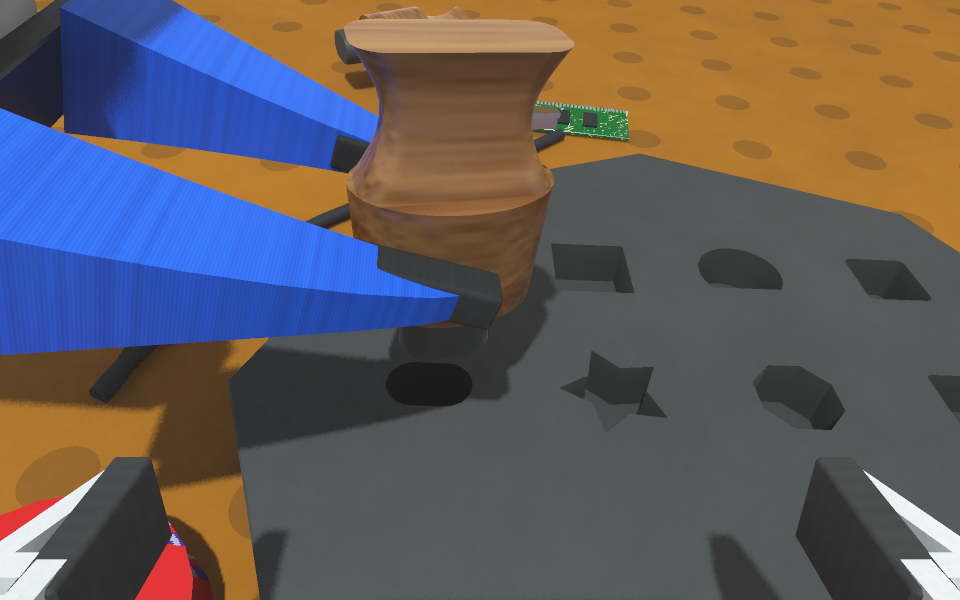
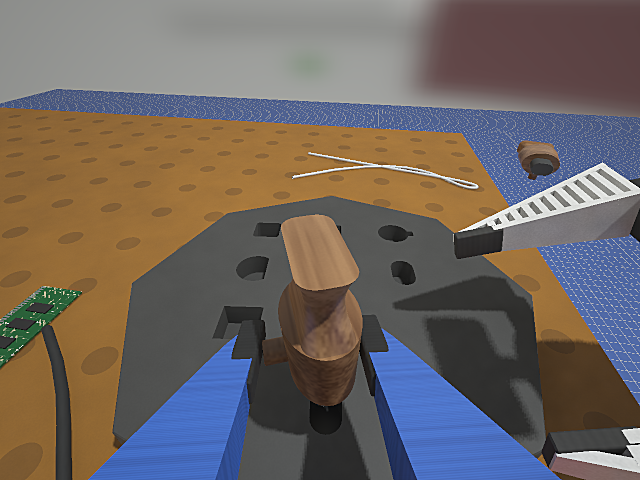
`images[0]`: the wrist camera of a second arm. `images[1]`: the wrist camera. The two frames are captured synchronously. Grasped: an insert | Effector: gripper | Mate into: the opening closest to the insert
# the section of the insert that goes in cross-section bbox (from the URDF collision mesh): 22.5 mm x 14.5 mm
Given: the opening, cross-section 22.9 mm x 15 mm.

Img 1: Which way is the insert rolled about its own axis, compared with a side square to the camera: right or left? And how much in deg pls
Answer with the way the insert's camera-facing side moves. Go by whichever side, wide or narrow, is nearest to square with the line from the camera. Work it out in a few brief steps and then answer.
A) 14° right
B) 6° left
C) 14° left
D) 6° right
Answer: Across its tip, its midline runs from [401, 343] to [484, 333]
Square to the camera, that would run from [401, 336] to [485, 340]
So it's rolled about 14° right
Answer: A
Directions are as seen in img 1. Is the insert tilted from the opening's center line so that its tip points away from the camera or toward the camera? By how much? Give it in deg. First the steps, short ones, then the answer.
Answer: Tip at [443, 338]
50 mm back along its center line: [454, 156]
If it were straight, that would be at [445, 161]
The difference has a component of 5.2 px away from the camera
At about 2.49 px/mm, that's 5.2 / 2.49 = 2.1 mm
Its upper end leans asin(2.1 / 50) = 2° that way, so its tip points toward the camera
Answer: Toward, 2°
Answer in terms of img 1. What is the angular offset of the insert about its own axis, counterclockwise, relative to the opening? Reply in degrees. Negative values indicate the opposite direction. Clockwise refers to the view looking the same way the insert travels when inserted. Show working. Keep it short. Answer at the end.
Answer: Across its tip, its midline runs from [401, 343] to [484, 333]
Matched to the opening, that would run from [401, 336] to [485, 341]
So it's rolled about 15° counterclockwise
Answer: 15
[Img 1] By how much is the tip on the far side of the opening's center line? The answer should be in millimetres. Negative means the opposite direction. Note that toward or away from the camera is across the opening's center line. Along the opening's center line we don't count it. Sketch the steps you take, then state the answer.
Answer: Img 1: tip at [443, 338], opening at [429, 383]
Img 2: tip at [322, 383], opening at [325, 408]
Let g be the gap along the axis, d the offset away from img 1's camera, and s the offset to the right in img 1
s ≈ 3.7 mm
In img 1 it looks 11.1 mm out along the axis: 0.65 g + 0.76 d - 0.01 s = 11.1
In img 2 it looks -1.8 mm across the axis (right is positive): -1.0 d - 0.07 s = -1.8
Solving: g = 15.3 mm, d = 1.5 mm
Answer: 1.5
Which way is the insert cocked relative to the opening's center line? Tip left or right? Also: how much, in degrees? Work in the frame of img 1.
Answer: Left, 2°
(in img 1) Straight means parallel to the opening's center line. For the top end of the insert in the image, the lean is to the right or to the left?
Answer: right
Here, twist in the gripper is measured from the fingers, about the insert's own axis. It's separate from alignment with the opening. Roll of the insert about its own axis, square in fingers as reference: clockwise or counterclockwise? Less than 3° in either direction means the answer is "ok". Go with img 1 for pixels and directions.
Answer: Counterclockwise
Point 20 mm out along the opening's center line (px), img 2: [326, 385]
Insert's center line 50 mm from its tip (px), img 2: [318, 301]
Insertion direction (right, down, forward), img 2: [-0.02, 0.80, 0.60]
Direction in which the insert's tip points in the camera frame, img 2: [0.03, 0.82, 0.57]
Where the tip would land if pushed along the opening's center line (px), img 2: [322, 401]
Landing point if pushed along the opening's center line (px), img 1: [443, 379]
